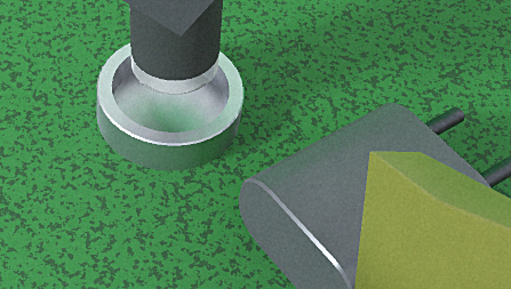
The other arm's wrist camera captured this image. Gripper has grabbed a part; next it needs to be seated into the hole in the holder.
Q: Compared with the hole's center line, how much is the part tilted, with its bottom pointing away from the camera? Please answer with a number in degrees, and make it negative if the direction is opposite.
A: 0
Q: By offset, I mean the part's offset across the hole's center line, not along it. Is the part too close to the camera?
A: No.
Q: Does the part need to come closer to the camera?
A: Yes.
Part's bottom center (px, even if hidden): [174, 67]
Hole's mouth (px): [170, 86]
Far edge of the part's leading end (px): [177, 41]
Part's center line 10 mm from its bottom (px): [175, 40]
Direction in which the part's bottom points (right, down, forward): [0.07, 0.61, 0.79]
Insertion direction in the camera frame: [0.01, 0.61, 0.80]
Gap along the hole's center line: 5 mm
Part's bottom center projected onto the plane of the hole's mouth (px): [173, 81]
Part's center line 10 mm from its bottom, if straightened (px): [177, 40]
